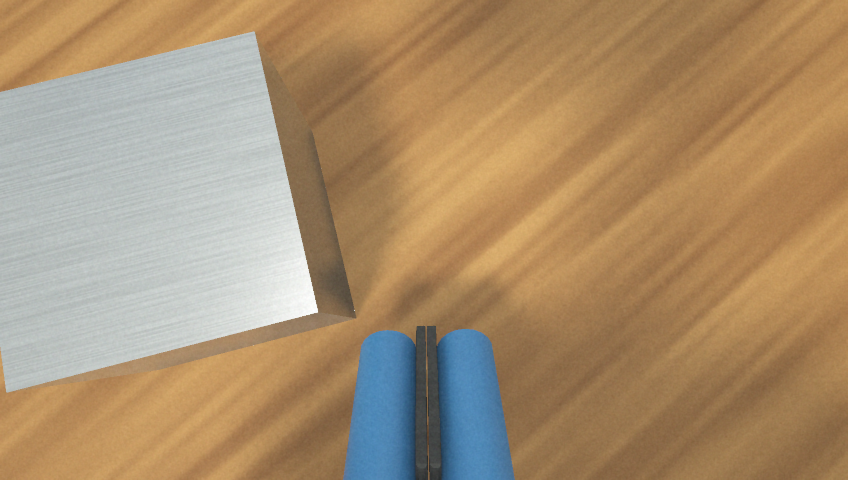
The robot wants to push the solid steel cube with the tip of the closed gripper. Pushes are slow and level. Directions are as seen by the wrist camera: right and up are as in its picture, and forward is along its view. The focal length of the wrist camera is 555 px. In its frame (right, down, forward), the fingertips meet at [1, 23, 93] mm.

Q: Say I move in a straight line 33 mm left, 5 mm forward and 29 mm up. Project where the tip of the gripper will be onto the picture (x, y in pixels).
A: [239, 209]

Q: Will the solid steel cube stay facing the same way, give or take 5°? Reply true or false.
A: false
